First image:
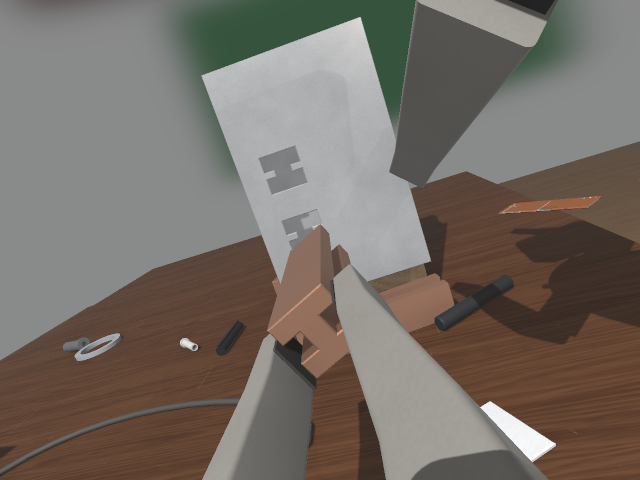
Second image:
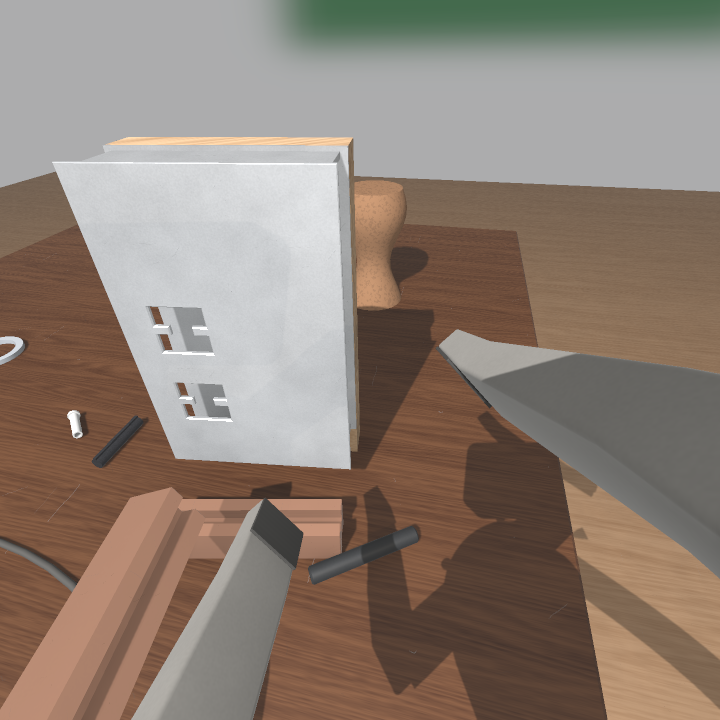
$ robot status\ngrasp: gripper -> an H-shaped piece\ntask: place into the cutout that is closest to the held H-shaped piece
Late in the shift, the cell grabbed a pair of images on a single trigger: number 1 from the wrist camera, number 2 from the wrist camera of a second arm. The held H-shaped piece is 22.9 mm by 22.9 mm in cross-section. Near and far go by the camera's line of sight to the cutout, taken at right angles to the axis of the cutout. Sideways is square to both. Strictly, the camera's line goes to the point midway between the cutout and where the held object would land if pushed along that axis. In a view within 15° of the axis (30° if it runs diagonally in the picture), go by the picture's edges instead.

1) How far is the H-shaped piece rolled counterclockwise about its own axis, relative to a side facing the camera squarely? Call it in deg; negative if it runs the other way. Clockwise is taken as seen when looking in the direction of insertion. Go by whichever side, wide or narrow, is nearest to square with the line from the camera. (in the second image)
-35.2
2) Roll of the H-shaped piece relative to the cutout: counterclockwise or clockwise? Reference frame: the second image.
Counterclockwise
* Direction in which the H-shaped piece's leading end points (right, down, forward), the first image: [0.00, -0.22, 0.98]
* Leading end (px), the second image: [169, 507]
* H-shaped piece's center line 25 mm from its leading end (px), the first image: [319, 264]
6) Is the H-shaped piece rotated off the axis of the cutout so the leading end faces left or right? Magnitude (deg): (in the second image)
0.1° left
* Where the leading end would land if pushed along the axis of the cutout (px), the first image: [319, 230]
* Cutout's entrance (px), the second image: [203, 402]
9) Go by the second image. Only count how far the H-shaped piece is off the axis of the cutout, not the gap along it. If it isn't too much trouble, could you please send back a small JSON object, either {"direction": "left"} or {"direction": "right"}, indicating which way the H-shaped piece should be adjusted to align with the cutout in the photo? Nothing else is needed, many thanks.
{"direction": "left"}
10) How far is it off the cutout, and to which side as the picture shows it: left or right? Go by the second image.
9.3 mm to the right
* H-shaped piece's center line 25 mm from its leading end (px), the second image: [139, 564]
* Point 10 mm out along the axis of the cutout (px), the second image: [196, 415]
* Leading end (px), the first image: [319, 252]
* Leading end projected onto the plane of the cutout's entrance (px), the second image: [221, 405]
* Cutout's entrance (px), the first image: [305, 232]
